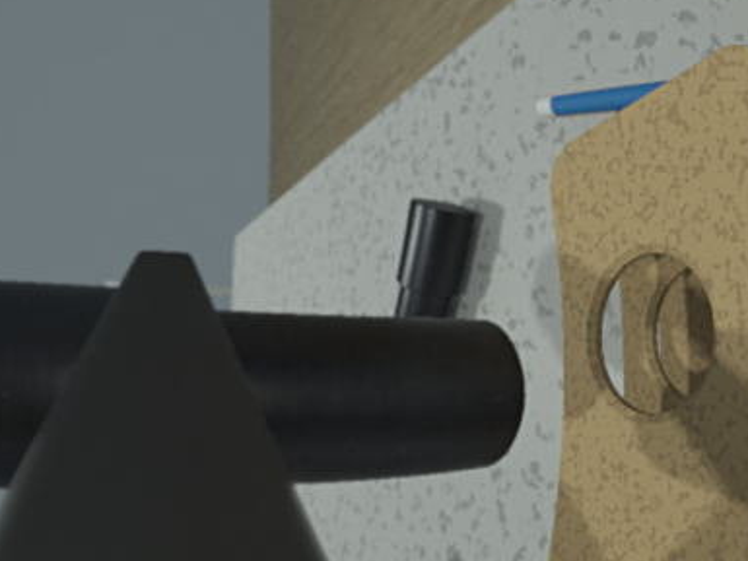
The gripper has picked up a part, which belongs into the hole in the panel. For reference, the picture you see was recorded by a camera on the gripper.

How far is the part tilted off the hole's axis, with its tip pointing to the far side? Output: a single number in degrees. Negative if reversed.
0.0
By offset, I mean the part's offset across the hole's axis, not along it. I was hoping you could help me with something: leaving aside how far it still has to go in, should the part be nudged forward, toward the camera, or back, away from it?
forward
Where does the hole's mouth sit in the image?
(646, 334)
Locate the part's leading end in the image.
(484, 393)
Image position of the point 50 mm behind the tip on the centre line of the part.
(238, 398)
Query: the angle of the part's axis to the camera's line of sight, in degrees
52.4°
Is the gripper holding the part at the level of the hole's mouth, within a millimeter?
No
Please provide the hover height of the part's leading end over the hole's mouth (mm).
37 mm
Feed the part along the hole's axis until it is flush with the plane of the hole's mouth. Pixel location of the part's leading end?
(598, 384)
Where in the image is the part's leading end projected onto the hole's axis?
(535, 335)
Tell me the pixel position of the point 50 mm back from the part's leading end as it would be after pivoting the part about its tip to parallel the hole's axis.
(238, 398)
